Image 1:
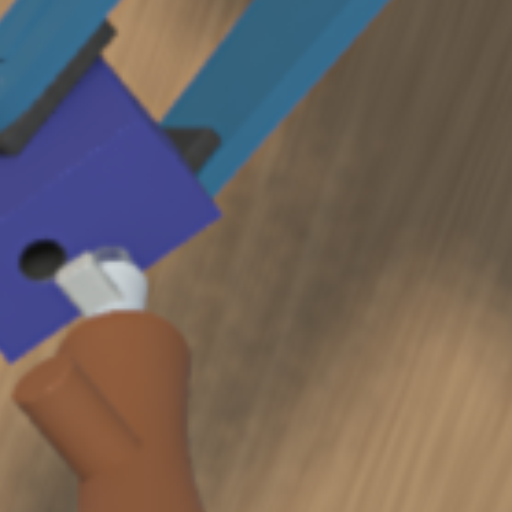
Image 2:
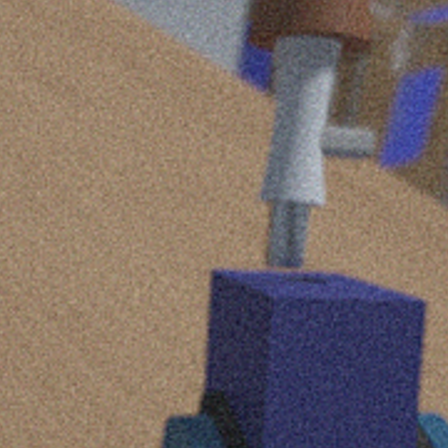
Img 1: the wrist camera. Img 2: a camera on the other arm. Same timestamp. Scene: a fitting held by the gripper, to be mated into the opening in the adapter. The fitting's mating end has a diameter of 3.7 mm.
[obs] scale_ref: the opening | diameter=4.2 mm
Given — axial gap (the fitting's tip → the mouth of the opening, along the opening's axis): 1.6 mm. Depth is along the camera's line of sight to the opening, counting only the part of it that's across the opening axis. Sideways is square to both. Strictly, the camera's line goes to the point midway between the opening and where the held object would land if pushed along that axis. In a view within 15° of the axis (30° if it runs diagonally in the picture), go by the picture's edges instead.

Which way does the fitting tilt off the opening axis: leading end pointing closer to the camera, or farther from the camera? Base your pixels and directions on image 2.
closer

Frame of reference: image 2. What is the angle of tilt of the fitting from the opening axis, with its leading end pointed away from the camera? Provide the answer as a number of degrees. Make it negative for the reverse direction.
-8

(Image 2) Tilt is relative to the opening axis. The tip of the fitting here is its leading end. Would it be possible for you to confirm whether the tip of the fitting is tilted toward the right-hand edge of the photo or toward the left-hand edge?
It is tilted toward the left-hand edge.

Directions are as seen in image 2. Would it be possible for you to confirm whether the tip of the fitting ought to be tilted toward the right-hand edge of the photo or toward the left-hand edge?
It ought to be tilted toward the right-hand edge.

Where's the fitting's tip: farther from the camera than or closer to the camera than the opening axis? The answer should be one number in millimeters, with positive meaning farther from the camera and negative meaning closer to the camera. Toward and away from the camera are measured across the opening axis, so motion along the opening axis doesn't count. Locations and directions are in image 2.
-5.4

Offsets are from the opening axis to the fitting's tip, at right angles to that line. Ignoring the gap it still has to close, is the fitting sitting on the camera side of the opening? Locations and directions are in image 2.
Yes

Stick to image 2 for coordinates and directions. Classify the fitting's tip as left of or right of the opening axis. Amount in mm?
2.1 mm left

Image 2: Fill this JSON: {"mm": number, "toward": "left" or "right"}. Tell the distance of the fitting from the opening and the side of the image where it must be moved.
{"mm": 2.1, "toward": "right"}
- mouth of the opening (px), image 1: [42, 260]
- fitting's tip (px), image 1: [109, 263]
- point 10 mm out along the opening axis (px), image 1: [62, 303]
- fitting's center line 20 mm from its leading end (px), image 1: [120, 359]
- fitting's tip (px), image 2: [282, 267]
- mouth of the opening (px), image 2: [305, 279]
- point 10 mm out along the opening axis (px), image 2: [312, 178]
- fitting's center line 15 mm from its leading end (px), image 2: [300, 110]
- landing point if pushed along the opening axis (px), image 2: [281, 283]
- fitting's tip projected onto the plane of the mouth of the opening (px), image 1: [105, 256]
